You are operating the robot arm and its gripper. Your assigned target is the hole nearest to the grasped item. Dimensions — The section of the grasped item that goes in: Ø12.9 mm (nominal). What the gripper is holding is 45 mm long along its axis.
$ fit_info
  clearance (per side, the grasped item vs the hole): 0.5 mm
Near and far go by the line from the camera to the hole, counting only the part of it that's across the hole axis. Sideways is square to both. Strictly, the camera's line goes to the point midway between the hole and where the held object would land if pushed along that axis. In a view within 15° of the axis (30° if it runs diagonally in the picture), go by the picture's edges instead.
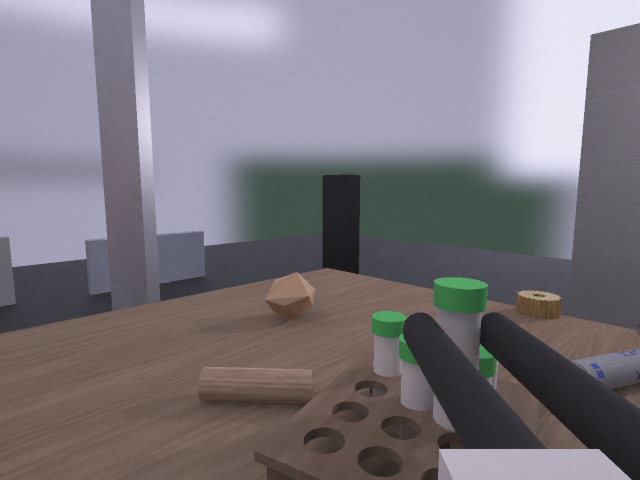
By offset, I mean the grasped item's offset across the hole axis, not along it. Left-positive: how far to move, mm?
-2.1 mm

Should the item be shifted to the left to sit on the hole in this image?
No

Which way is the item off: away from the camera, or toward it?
toward

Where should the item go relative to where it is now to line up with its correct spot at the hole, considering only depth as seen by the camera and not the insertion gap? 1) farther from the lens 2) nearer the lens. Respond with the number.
1
